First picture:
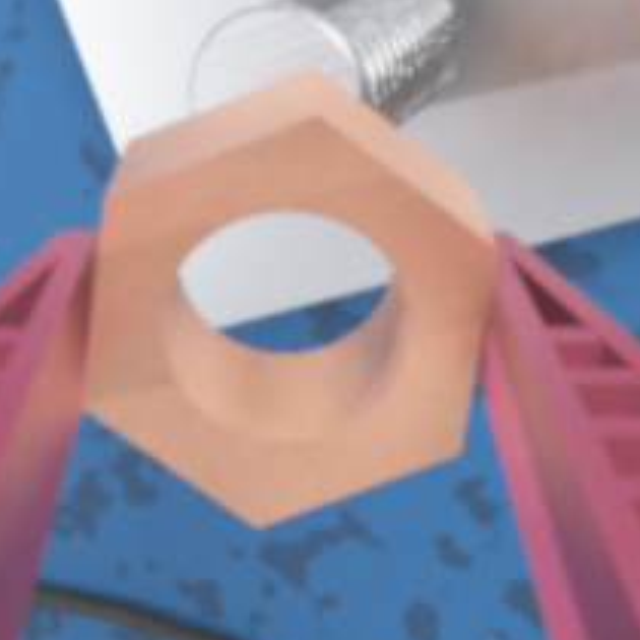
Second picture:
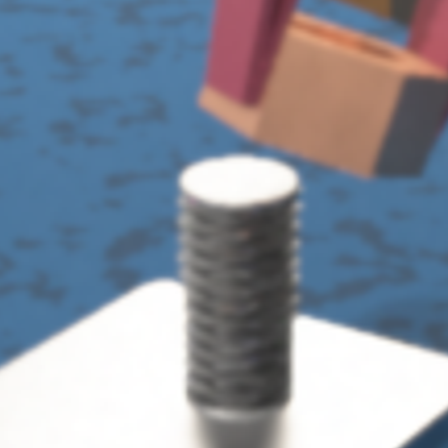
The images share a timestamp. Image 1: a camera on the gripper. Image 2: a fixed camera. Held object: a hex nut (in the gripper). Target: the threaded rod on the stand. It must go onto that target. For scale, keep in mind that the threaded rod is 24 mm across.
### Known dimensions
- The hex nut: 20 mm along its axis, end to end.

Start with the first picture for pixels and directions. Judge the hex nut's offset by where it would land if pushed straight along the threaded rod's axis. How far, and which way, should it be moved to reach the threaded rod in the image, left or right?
6 mm left
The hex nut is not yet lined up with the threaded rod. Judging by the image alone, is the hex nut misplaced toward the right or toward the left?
Toward the right
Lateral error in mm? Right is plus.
6 mm
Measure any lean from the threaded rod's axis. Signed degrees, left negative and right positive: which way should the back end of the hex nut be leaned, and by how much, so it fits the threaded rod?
-21°
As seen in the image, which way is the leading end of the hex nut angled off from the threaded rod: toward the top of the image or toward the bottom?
top
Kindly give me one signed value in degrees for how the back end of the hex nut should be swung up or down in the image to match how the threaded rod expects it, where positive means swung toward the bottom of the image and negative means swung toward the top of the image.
-2°
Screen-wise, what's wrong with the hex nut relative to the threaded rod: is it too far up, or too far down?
It's too far down on the screen.
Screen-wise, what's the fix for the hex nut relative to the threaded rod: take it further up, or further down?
Take it further up on the screen.
